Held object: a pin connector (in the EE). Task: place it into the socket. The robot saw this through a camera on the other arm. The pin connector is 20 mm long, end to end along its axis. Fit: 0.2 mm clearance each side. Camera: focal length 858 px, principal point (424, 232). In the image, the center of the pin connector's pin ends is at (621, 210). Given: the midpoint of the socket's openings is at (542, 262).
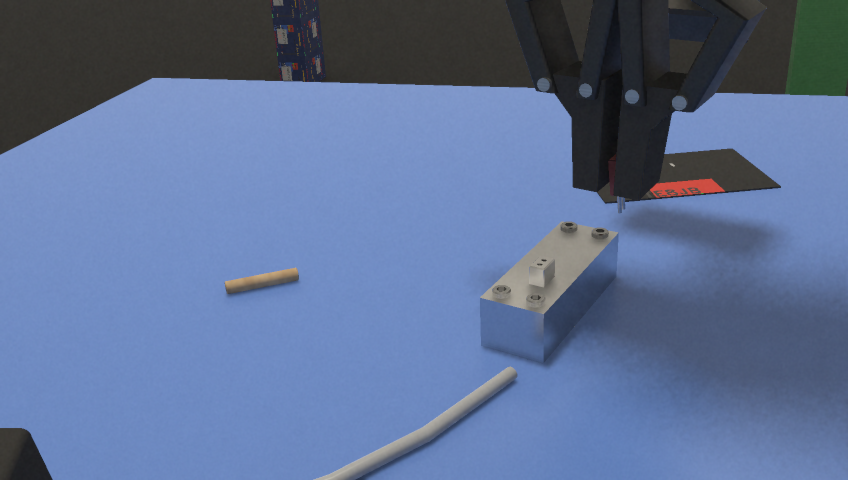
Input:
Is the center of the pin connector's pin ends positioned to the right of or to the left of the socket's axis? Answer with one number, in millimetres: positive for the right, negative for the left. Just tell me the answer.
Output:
27

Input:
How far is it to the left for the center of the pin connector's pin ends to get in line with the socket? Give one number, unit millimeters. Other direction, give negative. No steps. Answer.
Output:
27

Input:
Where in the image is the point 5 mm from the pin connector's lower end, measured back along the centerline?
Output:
(620, 197)

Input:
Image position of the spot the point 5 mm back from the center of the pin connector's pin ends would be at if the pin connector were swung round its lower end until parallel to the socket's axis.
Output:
(622, 197)

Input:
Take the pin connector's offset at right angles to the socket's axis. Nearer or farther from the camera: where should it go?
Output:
nearer

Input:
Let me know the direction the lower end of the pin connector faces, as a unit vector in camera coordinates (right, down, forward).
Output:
[0.14, 0.91, 0.38]

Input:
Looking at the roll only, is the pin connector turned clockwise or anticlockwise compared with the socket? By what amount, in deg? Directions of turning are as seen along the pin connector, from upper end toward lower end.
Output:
Unclear from this view: probably between 23.0 degrees clockwise and 10.0 degrees anticlockwise. I'd look again from closer, or from another side.

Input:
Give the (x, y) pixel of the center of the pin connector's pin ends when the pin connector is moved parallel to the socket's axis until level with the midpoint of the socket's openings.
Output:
(620, 239)

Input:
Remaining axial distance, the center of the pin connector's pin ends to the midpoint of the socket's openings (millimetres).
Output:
11 mm

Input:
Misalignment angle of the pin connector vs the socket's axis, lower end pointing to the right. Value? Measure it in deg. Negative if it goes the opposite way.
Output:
5.7

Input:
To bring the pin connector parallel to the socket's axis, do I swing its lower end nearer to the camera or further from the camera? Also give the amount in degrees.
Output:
further, 2.0 degrees
